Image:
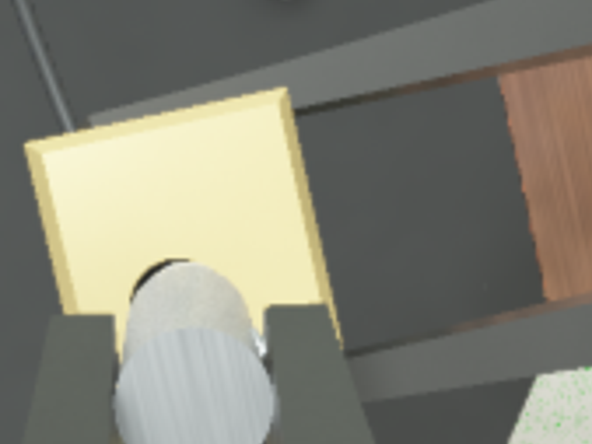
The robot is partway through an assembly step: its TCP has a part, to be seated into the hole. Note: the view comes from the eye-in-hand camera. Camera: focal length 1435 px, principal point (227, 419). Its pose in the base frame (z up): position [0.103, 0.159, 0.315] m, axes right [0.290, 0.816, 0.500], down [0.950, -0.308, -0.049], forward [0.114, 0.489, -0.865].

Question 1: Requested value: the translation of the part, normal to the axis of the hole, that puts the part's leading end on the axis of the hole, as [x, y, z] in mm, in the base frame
[0.2, 0.6, 0.3]

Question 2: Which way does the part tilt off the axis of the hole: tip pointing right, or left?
Right

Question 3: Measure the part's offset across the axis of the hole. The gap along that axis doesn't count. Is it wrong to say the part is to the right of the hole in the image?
Yes

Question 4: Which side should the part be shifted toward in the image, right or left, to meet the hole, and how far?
Right, 0.7 mm

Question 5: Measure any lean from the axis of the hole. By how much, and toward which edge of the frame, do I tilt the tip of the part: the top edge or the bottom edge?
10° toward the bottom edge

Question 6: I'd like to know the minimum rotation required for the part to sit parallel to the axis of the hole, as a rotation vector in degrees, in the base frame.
[-7, -7, -3]

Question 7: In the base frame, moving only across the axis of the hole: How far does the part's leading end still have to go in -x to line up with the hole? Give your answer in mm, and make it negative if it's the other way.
-0.2
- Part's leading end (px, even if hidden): (187, 307)
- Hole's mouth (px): (176, 305)
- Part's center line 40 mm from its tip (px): (193, 394)
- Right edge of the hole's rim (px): (221, 305)
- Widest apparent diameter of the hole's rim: 90 px
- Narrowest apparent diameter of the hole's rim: 89 px
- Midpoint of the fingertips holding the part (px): (192, 370)
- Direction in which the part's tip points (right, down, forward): [-0.04, -0.25, 0.97]
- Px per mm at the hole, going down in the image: 8.0
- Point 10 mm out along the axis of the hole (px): (182, 306)

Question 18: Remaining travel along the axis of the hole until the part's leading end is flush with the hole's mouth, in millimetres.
Hard to tell when looking along the axis: roughly 23 to 42 mm. A look from the side would help.
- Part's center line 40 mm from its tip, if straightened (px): (228, 311)
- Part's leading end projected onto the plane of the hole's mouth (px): (171, 305)
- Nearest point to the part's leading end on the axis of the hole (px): (194, 307)
